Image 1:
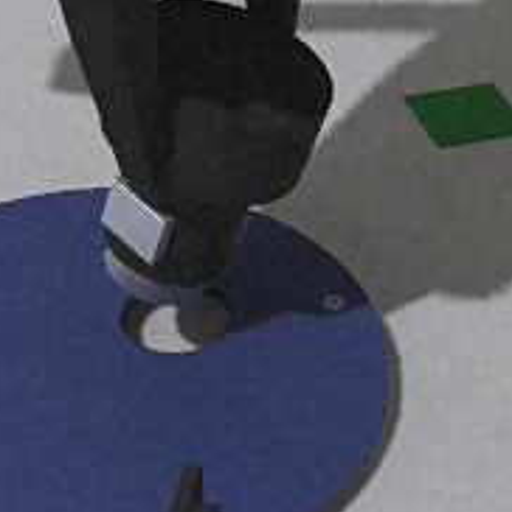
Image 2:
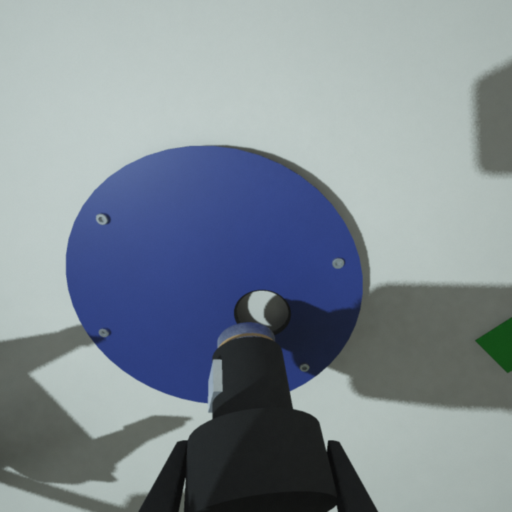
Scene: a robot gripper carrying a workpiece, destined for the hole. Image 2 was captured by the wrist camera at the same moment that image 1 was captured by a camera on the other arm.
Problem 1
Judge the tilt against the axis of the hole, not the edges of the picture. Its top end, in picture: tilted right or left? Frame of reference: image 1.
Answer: right
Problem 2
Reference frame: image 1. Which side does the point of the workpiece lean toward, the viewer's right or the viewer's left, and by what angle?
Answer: The viewer's left, 18°
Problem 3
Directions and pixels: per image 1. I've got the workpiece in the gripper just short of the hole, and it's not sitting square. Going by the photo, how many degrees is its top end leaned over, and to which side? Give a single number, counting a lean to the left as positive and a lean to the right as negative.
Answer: -18°
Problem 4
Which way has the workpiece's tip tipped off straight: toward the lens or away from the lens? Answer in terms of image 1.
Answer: Away from the lens, by 3°.
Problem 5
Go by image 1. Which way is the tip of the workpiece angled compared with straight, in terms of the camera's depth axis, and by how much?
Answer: Away from the camera, 3°
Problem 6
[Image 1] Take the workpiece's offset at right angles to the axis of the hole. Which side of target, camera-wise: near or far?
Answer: Near.
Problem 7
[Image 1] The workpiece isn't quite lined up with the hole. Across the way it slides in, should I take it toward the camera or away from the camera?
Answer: away
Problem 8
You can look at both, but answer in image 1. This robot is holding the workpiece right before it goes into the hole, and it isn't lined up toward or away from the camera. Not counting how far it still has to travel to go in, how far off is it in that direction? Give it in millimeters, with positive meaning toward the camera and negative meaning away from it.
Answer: +4.1 mm
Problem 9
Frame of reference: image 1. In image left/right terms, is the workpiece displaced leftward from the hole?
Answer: Yes
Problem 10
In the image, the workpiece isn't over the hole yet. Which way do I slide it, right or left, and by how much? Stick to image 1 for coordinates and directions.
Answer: Right, 3.2 mm
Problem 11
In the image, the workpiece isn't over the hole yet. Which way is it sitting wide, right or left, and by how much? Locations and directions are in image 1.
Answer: Left, 3.2 mm
